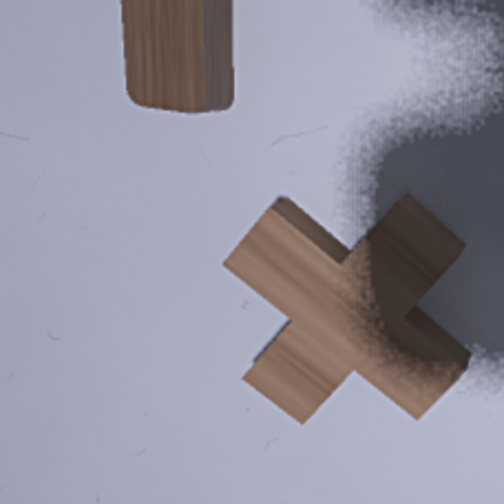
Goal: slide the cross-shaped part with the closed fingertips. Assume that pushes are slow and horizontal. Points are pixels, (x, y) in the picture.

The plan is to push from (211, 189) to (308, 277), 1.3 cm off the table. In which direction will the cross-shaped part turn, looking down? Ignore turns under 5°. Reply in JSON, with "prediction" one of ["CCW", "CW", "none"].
{"prediction": "none"}
